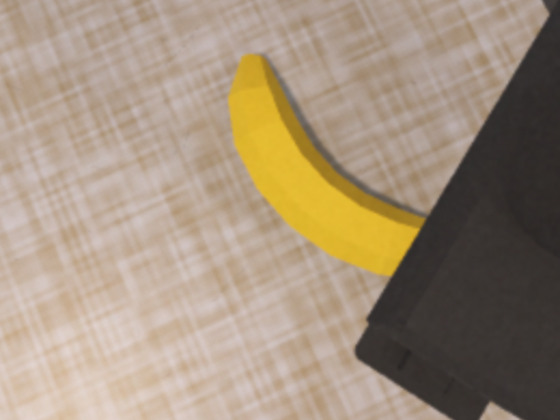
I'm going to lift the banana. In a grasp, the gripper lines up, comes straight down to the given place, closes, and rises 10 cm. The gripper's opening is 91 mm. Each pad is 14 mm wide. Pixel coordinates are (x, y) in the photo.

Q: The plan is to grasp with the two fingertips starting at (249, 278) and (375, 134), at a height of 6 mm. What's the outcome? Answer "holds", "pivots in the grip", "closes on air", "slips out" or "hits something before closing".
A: holds
